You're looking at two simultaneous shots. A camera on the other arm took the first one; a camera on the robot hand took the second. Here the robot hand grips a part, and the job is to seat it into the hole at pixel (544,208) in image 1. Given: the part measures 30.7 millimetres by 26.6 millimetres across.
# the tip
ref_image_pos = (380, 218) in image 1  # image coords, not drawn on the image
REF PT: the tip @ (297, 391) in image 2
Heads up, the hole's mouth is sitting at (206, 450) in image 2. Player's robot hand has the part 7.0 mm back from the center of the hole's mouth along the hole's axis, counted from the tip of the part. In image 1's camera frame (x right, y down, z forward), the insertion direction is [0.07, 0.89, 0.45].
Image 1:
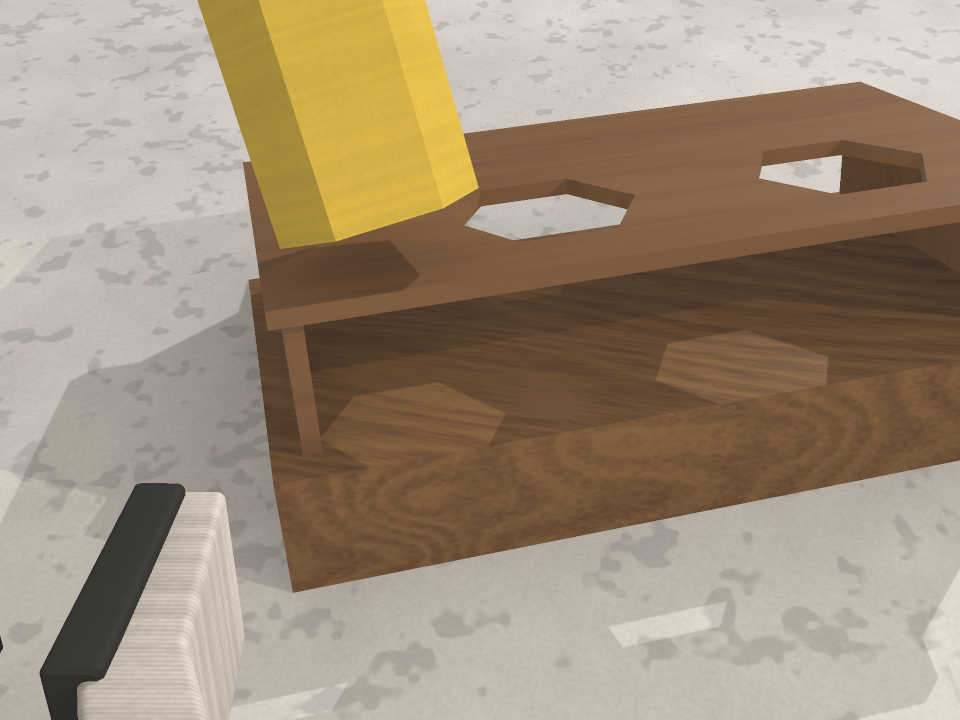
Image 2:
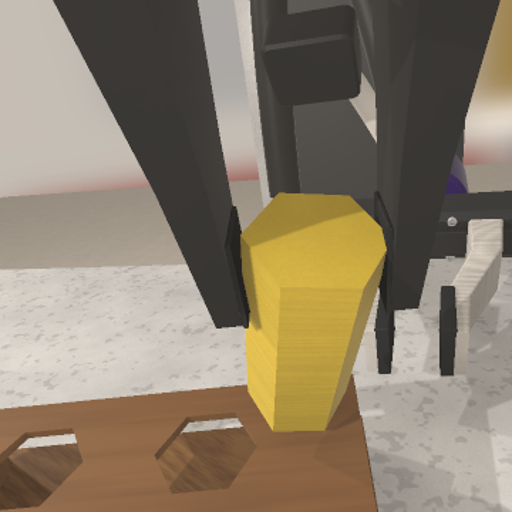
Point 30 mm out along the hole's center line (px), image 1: (536, 21)
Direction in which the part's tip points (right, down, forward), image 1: [0.28, 0.93, 0.24]
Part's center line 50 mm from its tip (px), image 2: (311, 286)
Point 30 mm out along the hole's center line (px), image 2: (179, 381)
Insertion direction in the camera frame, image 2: [0.09, 0.76, 0.65]
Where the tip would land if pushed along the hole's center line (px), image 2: (299, 405)
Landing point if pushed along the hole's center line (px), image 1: (385, 262)
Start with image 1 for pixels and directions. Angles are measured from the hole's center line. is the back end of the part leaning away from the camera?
yes
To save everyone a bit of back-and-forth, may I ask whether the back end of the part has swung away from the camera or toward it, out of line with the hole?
Away
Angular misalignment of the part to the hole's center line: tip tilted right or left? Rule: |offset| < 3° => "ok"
Right
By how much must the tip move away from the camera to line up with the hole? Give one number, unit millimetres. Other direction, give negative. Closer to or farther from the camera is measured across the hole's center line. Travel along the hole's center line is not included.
+18.9
